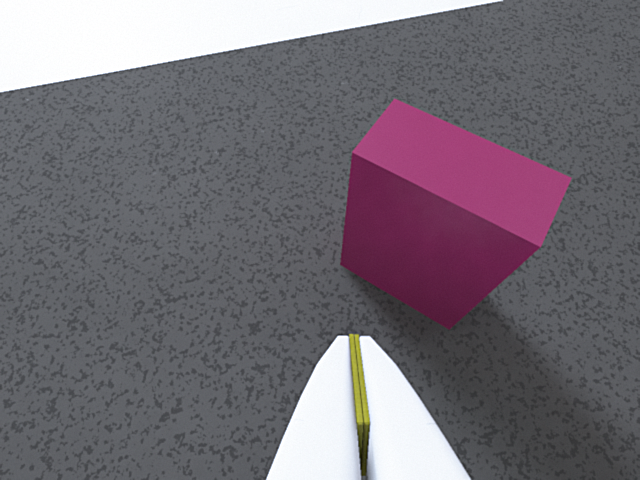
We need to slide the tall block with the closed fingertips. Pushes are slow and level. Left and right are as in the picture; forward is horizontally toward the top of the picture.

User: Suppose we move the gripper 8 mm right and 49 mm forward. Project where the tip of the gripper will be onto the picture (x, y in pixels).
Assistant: [368, 227]

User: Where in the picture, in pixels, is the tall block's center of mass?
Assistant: [426, 232]

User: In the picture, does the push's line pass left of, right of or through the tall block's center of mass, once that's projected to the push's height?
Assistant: Left of it

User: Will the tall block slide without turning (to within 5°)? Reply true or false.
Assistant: false

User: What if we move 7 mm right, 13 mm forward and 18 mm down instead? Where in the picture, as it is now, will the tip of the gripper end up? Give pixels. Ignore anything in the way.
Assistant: [367, 329]

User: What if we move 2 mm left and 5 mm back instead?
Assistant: [346, 371]

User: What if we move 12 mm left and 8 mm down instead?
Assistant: [318, 360]
